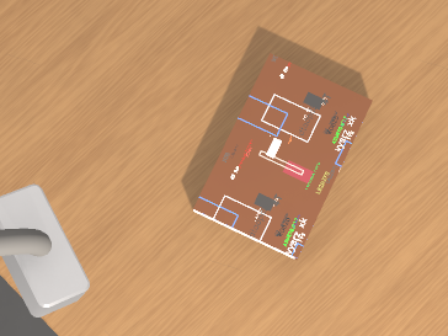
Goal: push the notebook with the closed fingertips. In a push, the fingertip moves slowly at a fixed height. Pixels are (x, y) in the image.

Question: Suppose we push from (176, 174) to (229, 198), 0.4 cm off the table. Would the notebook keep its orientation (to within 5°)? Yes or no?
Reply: No
